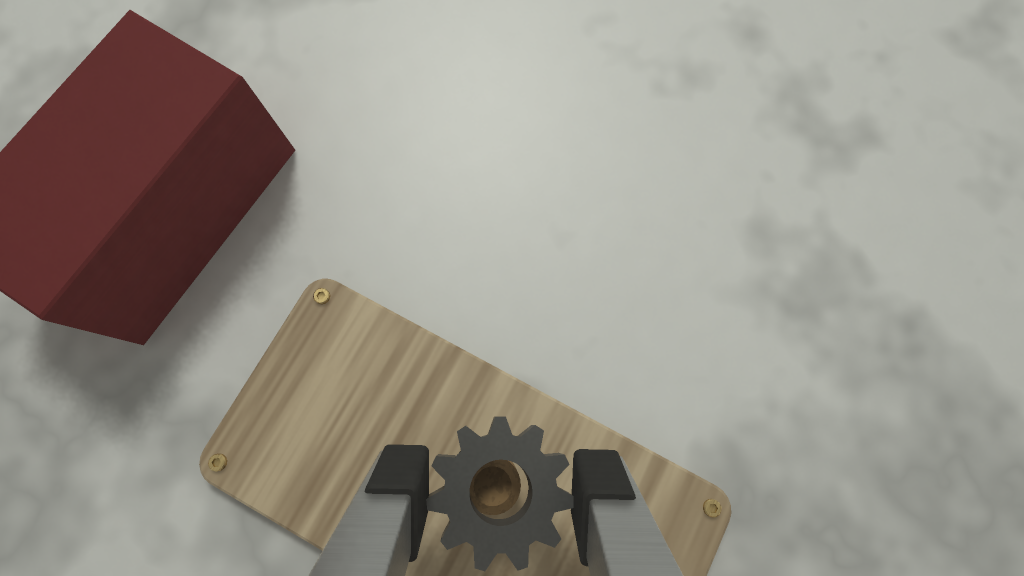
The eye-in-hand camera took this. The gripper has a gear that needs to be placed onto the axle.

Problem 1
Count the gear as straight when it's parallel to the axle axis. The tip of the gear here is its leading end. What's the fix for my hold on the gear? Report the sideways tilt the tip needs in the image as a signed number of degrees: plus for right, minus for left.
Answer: 2.9°
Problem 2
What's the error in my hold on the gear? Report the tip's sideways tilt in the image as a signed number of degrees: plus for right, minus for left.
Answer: -2.9°
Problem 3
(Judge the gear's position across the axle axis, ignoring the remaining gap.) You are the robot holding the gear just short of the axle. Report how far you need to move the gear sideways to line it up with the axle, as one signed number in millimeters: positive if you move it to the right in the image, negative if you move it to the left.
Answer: -1.3 mm
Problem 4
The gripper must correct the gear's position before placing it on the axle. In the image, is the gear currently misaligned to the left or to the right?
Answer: To the right
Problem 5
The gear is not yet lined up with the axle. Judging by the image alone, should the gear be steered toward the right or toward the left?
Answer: Toward the left
